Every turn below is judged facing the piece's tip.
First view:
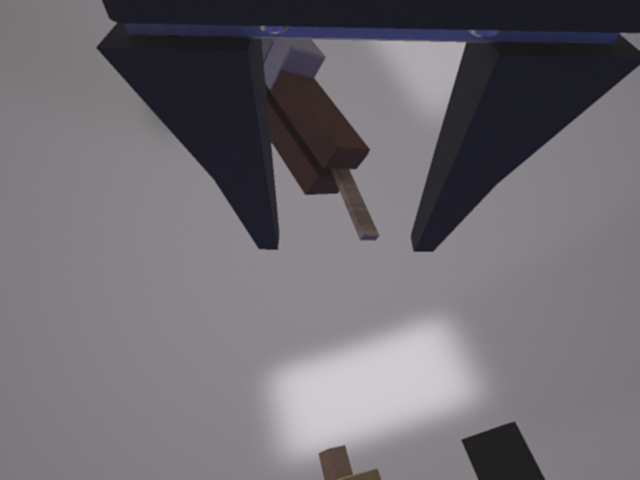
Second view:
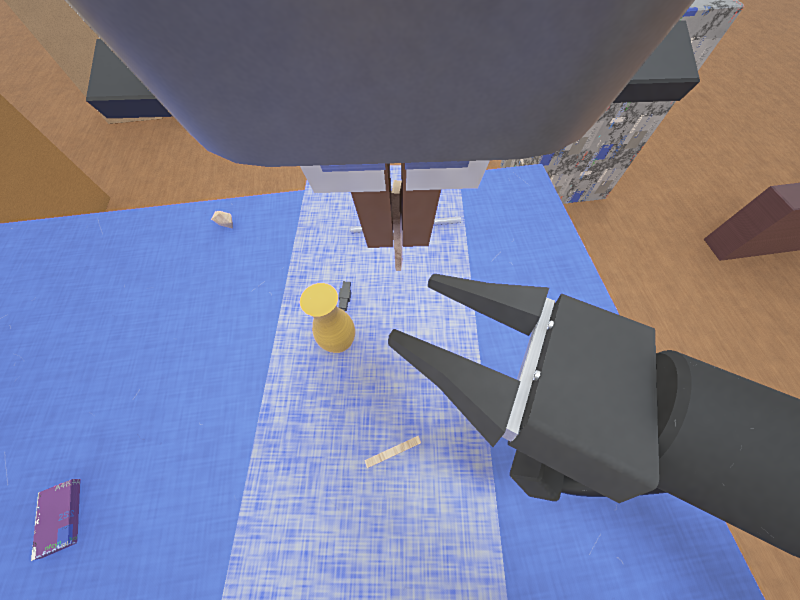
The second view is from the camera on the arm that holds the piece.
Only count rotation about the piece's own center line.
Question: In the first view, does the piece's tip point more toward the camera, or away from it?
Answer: Toward

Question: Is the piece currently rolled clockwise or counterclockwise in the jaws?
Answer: Counterclockwise
